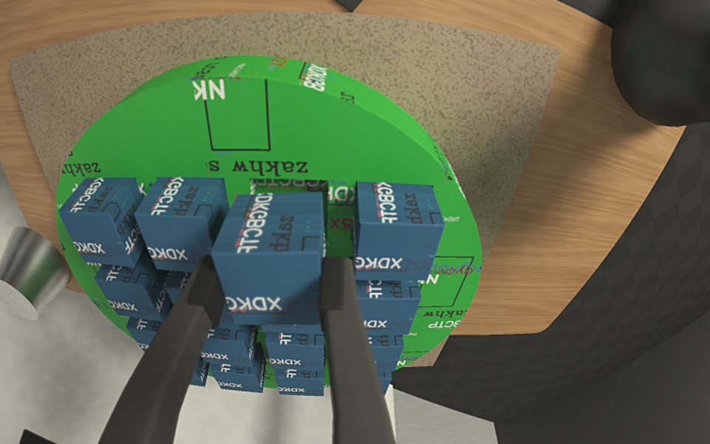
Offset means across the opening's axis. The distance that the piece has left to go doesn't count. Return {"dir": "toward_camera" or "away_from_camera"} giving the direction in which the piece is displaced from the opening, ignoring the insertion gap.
{"dir": "toward_camera"}
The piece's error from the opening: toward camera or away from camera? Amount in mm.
Toward camera, 6.6 mm.
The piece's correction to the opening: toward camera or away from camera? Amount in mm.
Away from camera, 6.6 mm.
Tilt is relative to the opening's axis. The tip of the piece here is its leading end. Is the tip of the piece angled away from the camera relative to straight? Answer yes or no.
yes
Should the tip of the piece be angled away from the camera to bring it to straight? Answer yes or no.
no
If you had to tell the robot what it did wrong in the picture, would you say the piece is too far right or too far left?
I'd say it's too far left.
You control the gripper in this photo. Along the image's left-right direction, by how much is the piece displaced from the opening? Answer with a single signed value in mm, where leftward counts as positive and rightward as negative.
+1.6 mm
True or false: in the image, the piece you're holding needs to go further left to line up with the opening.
False
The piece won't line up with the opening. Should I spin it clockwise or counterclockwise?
Spin it 4° clockwise.
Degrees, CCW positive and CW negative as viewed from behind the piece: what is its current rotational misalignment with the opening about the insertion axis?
4°
